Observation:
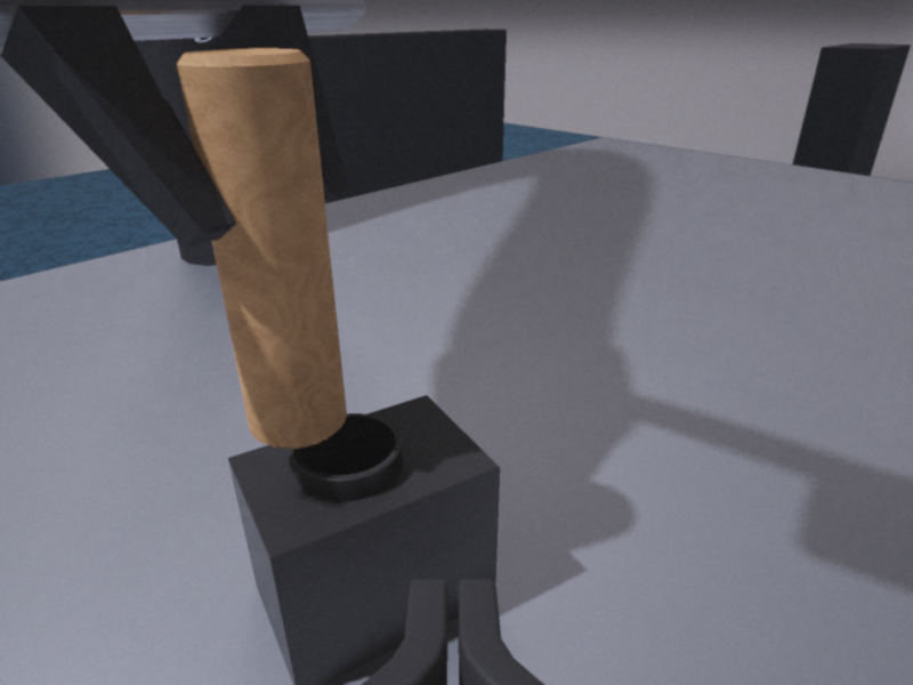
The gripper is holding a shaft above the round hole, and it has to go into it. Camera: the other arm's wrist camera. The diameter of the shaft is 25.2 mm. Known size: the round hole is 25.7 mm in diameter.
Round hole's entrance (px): (347, 443)
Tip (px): (299, 423)
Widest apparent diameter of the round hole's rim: 98 px
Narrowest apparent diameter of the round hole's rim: 58 px
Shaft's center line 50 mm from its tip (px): (272, 241)
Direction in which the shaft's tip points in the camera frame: [0.01, 0.88, 0.48]
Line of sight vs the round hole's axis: 53 degrees
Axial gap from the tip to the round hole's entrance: 5.7 mm
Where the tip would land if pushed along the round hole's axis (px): (301, 440)
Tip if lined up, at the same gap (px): (345, 426)
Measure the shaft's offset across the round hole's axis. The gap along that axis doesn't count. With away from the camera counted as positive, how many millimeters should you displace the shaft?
-4.5 mm
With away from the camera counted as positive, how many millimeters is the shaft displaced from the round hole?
4.5 mm
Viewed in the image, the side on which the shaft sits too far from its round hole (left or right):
Left
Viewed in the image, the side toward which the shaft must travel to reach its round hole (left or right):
Right
